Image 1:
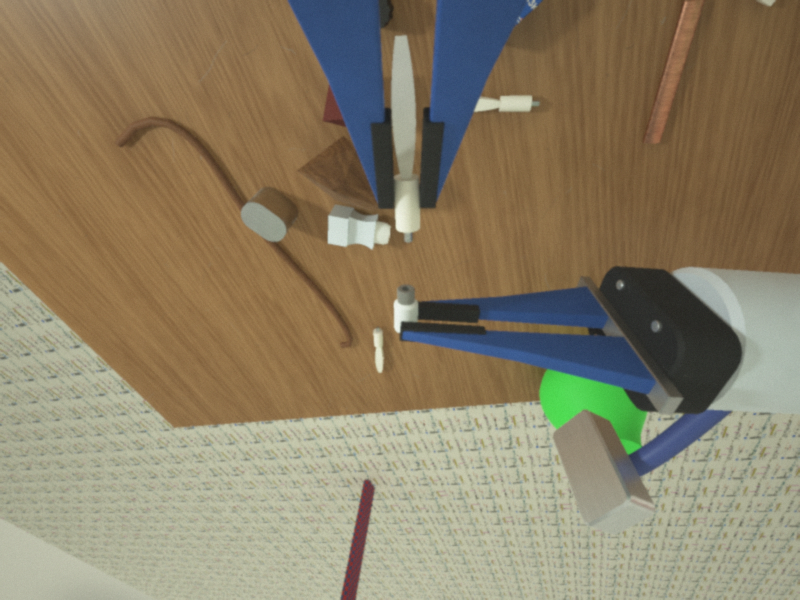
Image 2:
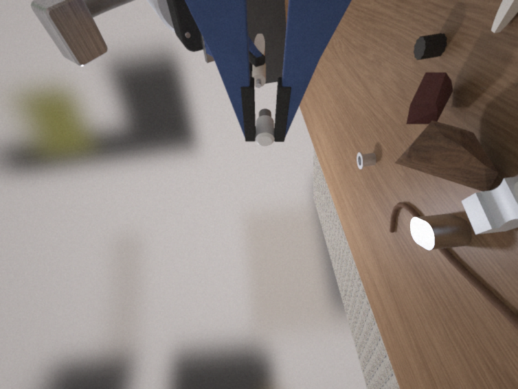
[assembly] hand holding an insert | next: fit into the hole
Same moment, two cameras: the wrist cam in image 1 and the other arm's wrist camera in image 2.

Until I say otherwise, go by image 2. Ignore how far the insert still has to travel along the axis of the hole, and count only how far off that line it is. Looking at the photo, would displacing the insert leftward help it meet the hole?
No
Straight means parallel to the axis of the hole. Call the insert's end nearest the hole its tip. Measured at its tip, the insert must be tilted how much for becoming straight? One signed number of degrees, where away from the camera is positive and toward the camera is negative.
+2°
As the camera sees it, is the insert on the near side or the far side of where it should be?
the near side
